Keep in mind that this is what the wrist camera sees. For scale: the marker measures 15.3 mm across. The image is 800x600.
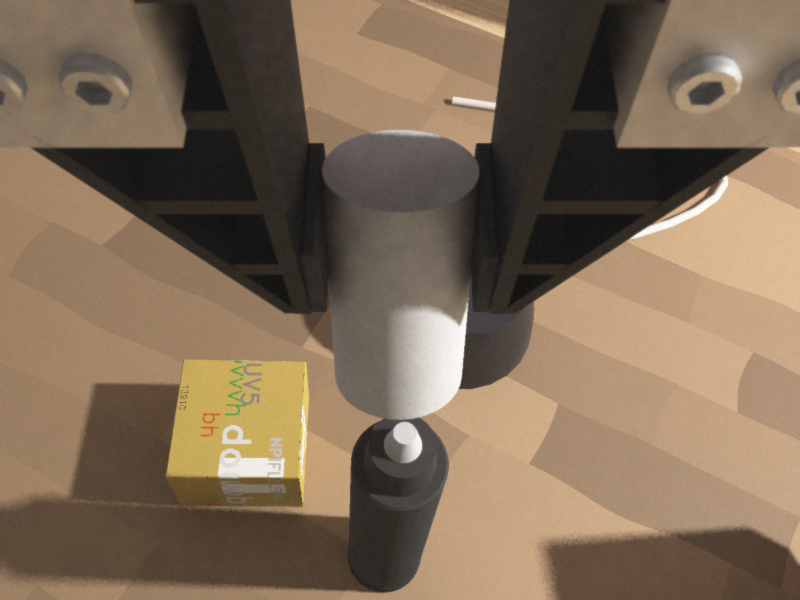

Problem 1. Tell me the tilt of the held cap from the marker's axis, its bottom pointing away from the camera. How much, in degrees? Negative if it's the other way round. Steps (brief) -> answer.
If it were straight, the held cap would be seen about 27° from end-on
It's seen about 44° from end-on
Its upper end leans 44 - 27 = 17° further from the camera, so its bottom points nearer to the camera
Answer: -17
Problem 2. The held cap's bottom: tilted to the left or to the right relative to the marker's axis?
Right
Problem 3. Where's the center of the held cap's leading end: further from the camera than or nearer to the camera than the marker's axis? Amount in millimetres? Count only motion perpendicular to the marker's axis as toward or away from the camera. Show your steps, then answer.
Bottom at (398, 372), marker at (405, 433)
Gap along the axis ≈ 33.2 mm
Pushed straight on, it lands at (387, 452)
Its miss has a component of 21.9 px nearer to the camera
Scale that way ≈ 4.89 px/mm
Offset = 21.9 / 4.89 = 4.5 mm
Answer: Nearer, 4.5 mm
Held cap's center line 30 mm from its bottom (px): (400, 211)
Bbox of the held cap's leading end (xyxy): [335, 330, 461, 420]
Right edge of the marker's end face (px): (416, 434)
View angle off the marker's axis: 23°
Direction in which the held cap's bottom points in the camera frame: [-0.01, 0.76, 0.65]
